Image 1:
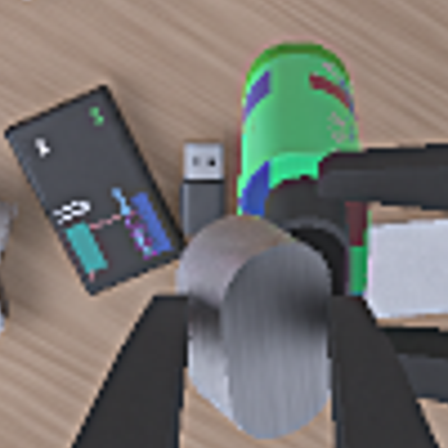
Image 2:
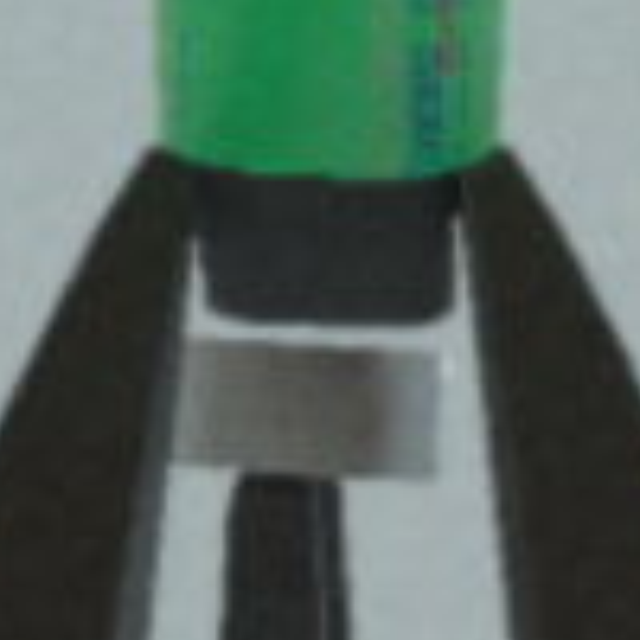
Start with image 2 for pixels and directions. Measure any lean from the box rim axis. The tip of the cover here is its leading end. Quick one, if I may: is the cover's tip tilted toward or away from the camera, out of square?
Away
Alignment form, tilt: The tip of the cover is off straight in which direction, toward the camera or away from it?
The tip is off straight by 30.6° away from the camera.
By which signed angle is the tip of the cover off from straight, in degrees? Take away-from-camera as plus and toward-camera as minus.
+30.6°
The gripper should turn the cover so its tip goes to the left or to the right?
So the tip goes to the left.
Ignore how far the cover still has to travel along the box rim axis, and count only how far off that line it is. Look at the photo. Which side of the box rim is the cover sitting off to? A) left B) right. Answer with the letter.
A
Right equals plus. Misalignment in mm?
-2 mm
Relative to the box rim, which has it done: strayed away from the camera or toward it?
away
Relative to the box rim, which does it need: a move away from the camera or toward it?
toward
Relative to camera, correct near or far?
Near
